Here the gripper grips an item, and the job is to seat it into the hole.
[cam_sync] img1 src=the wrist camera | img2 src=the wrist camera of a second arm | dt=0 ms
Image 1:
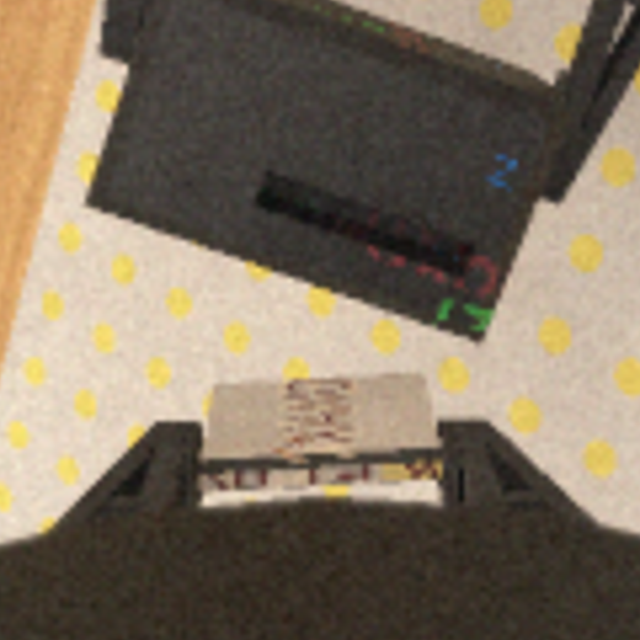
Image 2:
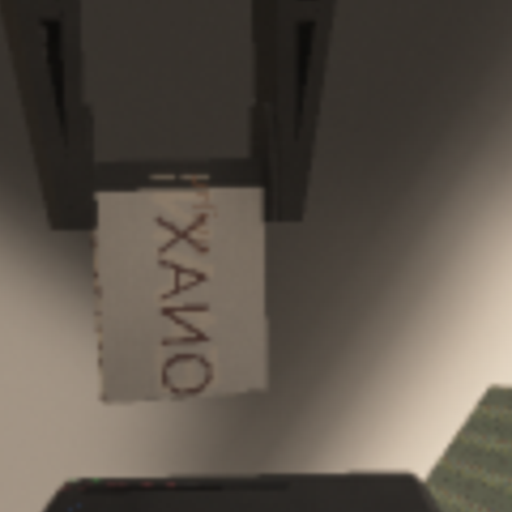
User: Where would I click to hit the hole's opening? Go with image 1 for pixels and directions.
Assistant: (366, 226)

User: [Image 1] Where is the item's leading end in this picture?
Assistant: (319, 386)

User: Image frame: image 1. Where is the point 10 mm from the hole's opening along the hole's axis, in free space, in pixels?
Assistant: (368, 242)

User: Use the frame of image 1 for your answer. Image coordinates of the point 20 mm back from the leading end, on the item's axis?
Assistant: (320, 439)

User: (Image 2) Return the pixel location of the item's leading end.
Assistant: (185, 396)

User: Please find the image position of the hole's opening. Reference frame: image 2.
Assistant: (184, 486)

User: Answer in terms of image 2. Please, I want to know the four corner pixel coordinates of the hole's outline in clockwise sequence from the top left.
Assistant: (86, 485), (285, 481), (285, 487), (82, 492)

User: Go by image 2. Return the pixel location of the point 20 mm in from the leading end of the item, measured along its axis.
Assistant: (179, 250)

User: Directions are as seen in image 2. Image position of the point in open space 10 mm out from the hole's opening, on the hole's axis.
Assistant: (181, 410)

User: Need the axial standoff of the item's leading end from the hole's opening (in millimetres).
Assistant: 9.2 mm

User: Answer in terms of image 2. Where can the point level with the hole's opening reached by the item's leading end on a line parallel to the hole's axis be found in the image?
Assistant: (187, 461)

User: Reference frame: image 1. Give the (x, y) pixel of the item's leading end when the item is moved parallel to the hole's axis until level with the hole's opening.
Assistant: (319, 365)

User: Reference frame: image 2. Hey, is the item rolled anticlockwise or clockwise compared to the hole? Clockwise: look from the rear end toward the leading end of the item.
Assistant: anticlockwise

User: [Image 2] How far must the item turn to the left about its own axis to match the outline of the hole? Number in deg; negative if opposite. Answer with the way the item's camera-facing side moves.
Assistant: 23

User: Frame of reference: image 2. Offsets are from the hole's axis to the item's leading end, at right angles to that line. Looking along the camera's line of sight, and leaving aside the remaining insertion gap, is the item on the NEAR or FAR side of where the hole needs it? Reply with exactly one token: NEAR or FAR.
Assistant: FAR

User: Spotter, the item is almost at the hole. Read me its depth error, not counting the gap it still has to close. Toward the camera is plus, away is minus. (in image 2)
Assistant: -17.8 mm

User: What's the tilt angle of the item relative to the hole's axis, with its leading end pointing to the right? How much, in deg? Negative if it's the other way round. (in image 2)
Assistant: 0

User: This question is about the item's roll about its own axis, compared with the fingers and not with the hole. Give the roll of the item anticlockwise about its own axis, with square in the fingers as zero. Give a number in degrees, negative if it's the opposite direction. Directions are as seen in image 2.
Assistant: 3

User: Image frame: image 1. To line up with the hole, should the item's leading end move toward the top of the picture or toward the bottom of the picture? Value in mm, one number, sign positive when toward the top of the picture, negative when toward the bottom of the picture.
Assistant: 16.9

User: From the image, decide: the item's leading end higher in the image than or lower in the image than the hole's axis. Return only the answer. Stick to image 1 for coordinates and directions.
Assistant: lower
